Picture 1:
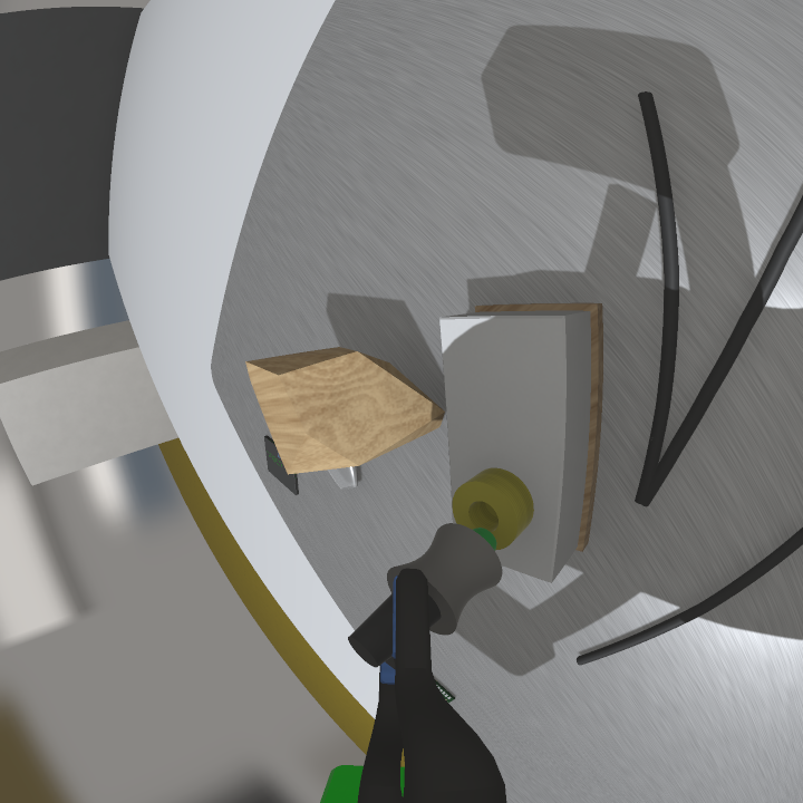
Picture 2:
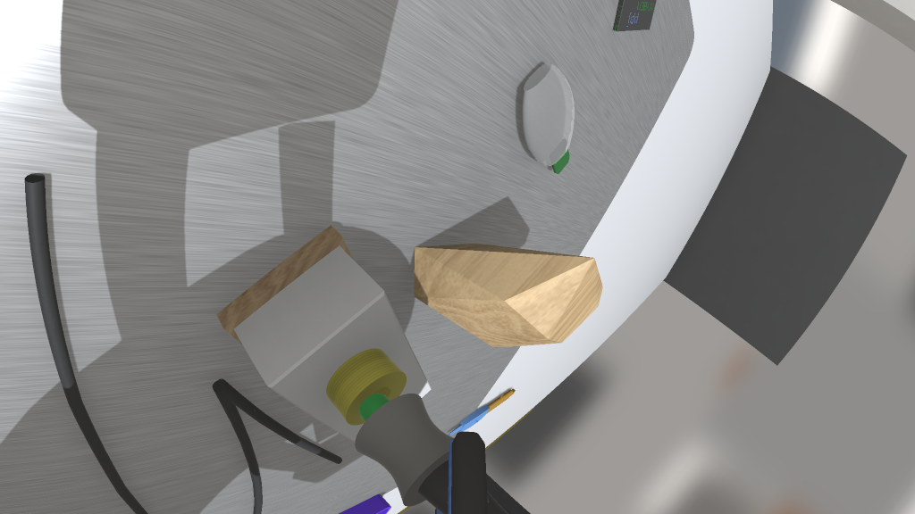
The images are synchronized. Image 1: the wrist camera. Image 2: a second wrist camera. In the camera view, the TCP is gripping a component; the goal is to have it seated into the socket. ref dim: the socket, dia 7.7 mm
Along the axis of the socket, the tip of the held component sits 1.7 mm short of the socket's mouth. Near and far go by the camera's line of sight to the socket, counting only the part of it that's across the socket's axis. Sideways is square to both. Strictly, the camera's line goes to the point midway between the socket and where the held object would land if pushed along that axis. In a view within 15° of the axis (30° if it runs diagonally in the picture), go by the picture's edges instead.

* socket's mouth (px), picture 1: (483, 517)
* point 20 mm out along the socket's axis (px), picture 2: (438, 465)

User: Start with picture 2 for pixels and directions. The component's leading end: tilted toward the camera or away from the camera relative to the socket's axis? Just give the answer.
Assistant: away
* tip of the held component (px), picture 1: (484, 538)
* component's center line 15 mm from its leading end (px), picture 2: (417, 454)
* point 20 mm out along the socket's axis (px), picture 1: (422, 565)
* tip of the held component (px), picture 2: (371, 403)
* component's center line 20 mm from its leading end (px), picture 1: (424, 598)

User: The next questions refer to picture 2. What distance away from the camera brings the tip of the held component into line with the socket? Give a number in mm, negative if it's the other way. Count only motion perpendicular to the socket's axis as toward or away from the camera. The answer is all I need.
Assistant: 4.2

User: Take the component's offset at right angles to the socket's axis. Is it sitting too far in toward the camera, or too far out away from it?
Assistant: Too far in toward the camera
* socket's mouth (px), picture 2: (377, 399)
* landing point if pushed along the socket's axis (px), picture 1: (489, 535)
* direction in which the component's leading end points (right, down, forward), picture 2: [-0.68, -0.47, 0.56]

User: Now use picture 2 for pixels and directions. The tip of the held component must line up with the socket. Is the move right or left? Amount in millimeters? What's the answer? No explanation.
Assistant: right, 1.6 mm

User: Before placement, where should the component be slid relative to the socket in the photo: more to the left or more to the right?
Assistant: It should be slid more to the right.
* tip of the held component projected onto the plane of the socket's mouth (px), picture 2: (366, 398)
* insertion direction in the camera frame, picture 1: [0.69, -0.25, 0.68]

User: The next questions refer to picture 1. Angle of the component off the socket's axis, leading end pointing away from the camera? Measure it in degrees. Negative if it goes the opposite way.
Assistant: -5

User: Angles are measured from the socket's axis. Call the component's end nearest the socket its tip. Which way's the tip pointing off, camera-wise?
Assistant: Toward the camera.
